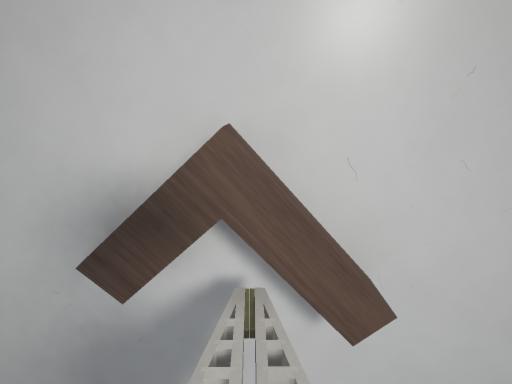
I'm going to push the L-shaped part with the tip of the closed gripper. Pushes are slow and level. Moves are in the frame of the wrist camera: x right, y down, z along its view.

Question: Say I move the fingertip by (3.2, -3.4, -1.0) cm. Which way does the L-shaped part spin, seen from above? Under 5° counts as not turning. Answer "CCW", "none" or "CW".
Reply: CCW

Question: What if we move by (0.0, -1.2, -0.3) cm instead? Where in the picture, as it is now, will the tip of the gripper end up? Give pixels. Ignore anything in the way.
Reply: (249, 267)

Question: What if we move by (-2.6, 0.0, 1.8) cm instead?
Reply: (198, 278)
